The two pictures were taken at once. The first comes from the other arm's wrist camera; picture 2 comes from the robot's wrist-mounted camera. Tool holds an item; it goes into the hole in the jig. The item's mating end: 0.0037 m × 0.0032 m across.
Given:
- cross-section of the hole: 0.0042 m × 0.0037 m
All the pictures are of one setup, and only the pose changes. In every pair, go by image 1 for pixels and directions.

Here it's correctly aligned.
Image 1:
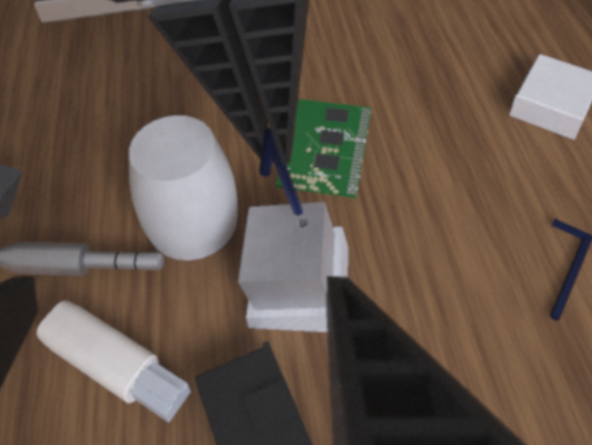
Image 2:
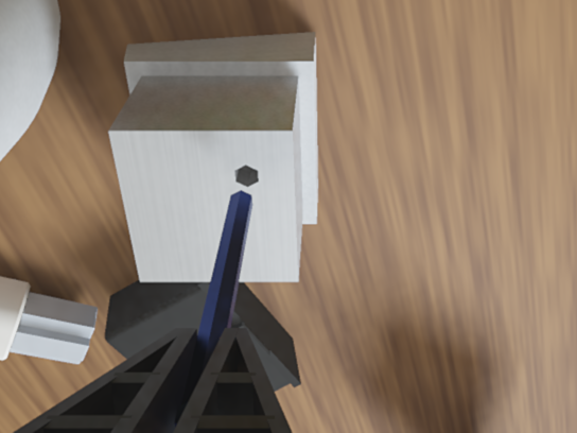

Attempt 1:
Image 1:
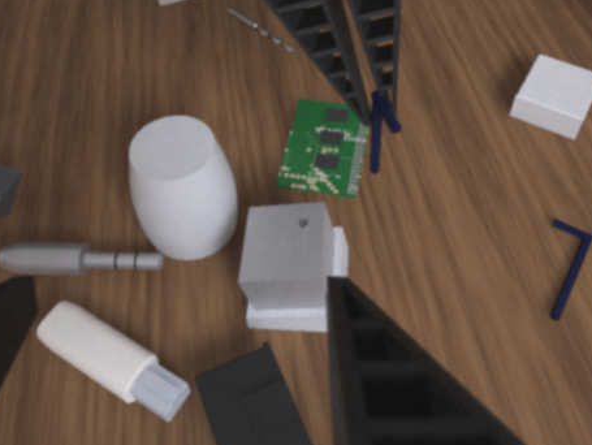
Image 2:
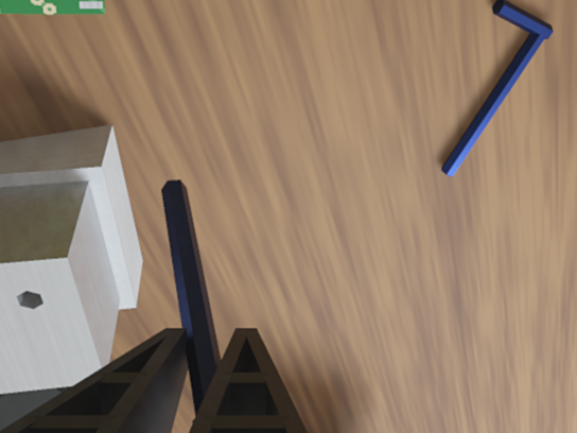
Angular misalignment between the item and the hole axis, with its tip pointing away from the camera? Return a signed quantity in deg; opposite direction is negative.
5
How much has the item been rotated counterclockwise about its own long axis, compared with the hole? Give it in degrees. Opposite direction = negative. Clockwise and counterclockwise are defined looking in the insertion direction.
22
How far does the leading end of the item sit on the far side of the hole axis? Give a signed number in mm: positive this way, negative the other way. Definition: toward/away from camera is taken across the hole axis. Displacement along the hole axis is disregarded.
13.0
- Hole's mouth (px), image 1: [302, 222]
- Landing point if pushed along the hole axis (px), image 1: [374, 171]

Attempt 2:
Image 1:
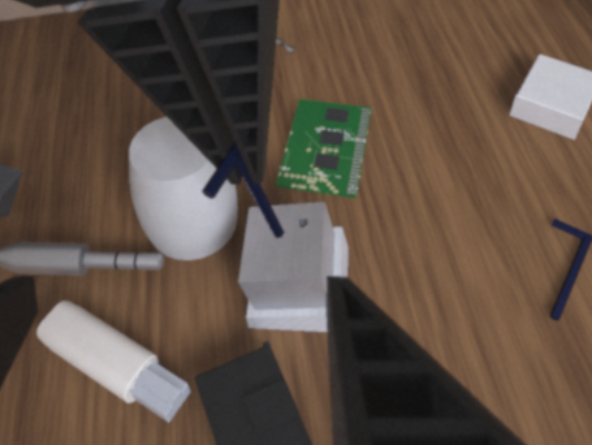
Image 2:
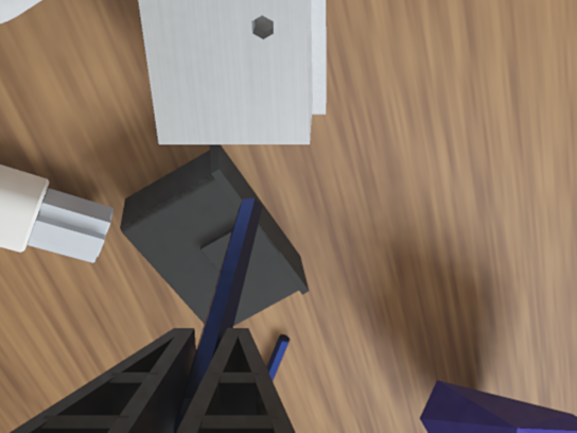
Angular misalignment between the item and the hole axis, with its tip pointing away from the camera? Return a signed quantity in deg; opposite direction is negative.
0
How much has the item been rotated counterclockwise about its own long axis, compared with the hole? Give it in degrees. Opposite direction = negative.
-24
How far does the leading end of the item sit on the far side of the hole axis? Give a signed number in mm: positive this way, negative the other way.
-18.4
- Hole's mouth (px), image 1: [302, 222]
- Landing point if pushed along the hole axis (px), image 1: [297, 274]

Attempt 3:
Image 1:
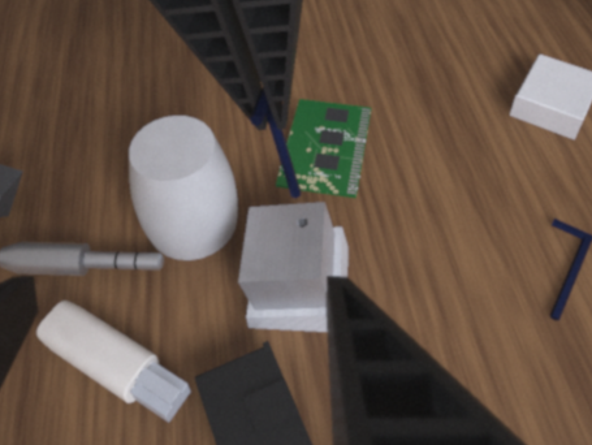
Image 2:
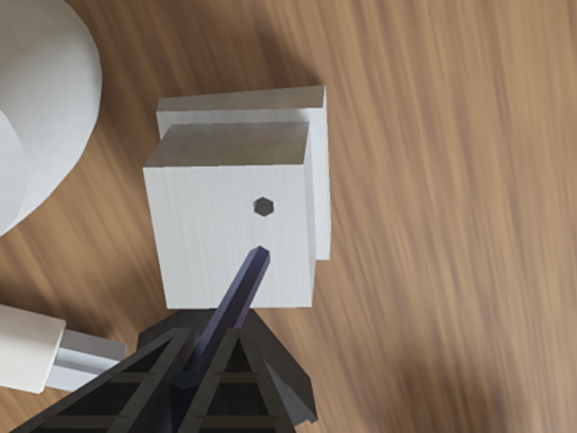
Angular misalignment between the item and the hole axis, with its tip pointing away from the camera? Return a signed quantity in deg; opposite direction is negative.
-13
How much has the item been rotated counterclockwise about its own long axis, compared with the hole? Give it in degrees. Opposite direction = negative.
-2
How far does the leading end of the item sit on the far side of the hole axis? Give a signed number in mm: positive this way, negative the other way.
-0.4
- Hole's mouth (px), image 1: [302, 222]
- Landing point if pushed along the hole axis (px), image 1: [306, 222]
